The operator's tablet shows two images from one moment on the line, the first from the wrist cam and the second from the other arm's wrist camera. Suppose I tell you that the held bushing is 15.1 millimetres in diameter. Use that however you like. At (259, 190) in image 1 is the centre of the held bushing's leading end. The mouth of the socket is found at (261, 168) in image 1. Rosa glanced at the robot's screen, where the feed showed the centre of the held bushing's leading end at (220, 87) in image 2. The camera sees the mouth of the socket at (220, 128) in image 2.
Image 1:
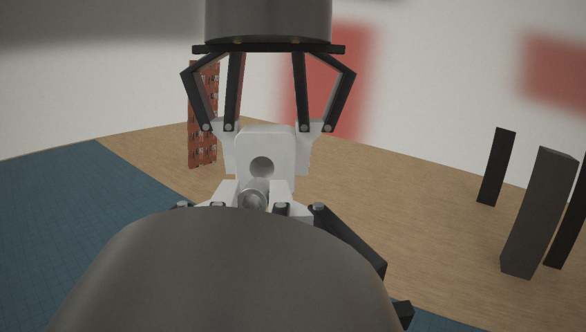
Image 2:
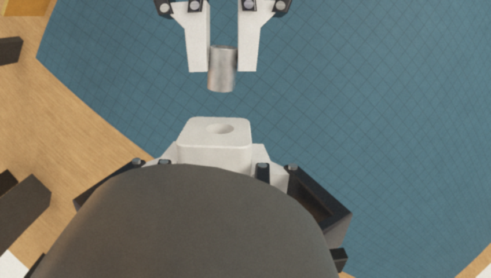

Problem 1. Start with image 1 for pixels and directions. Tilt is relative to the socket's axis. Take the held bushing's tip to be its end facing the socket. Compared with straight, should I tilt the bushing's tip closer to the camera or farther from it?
Closer to the camera.
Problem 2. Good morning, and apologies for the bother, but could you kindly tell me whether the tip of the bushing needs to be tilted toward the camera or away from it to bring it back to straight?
Toward
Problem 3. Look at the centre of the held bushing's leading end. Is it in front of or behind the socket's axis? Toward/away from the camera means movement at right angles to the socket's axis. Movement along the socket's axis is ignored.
behind
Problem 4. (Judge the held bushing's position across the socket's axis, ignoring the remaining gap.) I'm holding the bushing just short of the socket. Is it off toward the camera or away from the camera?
It's off away from the camera.
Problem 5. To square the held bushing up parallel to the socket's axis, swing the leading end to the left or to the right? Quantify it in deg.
5° left
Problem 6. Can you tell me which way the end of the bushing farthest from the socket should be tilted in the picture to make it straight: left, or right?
Right
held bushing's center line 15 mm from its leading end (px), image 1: (254, 198)
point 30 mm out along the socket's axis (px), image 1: (257, 186)
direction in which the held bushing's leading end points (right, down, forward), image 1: [0.05, -0.18, 0.98]
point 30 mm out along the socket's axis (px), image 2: (220, 74)
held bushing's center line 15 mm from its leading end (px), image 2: (223, 60)
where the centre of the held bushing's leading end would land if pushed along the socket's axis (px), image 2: (220, 124)
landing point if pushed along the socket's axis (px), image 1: (262, 176)
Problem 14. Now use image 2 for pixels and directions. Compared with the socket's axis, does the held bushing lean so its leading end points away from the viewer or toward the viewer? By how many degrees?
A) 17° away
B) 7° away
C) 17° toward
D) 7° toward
B
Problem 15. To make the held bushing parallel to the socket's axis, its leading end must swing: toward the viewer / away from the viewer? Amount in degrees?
7° toward
